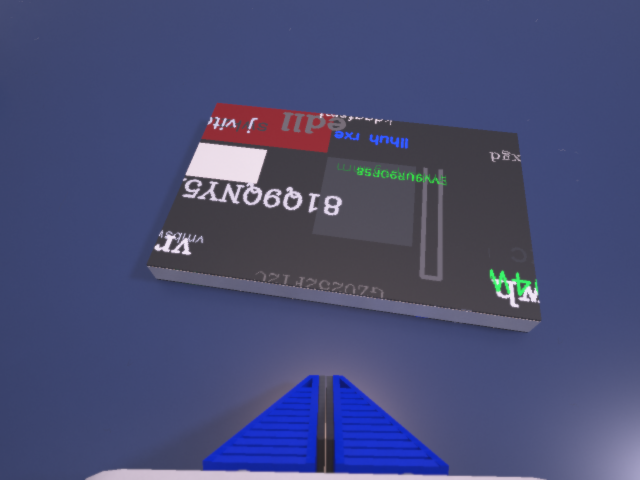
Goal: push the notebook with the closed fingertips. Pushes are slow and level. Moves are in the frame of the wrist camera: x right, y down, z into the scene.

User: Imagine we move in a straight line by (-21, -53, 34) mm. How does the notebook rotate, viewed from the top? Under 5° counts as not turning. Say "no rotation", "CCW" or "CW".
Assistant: CW

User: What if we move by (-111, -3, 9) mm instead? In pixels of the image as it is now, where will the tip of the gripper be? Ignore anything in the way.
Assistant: (6, 372)

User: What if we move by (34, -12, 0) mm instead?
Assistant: (429, 354)

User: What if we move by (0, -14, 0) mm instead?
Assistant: (325, 349)

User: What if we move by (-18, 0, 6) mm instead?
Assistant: (273, 384)
